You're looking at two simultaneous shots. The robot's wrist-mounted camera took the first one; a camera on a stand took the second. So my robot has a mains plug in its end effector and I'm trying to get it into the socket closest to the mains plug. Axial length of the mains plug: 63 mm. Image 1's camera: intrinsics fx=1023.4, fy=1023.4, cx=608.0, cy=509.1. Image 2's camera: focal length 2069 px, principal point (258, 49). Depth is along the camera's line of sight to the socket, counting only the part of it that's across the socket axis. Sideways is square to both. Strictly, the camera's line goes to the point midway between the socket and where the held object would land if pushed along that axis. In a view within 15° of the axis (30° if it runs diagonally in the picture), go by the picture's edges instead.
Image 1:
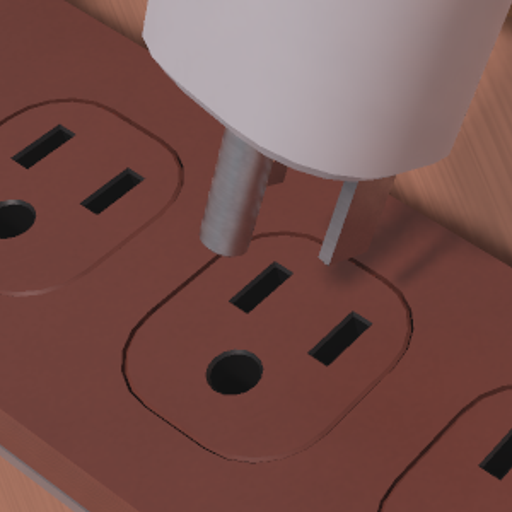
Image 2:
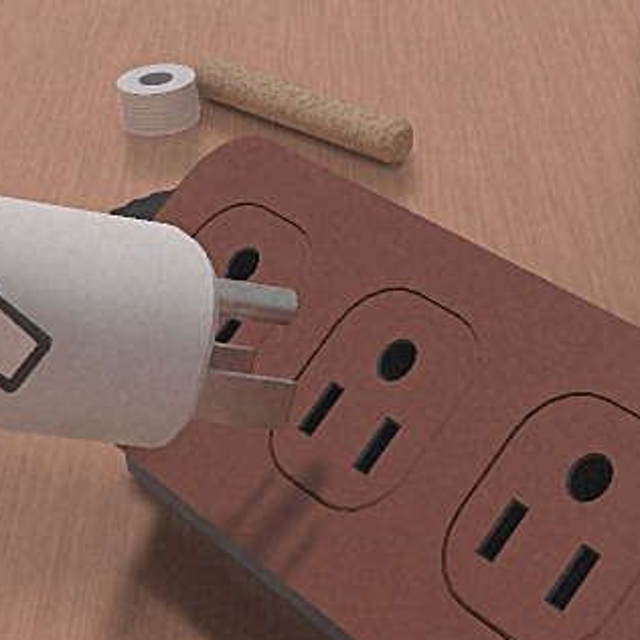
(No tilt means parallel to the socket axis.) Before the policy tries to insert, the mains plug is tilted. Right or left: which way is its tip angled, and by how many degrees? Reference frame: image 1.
Left, 28 degrees
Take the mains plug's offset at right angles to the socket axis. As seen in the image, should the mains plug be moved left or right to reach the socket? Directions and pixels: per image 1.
Left
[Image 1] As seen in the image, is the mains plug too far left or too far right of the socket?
Too far right
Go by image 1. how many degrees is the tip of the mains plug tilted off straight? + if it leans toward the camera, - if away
+6°
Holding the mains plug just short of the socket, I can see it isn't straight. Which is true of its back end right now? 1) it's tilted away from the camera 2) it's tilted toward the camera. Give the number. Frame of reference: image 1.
1
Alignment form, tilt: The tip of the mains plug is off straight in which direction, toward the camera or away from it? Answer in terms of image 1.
The tip is off straight by 6° toward the camera.
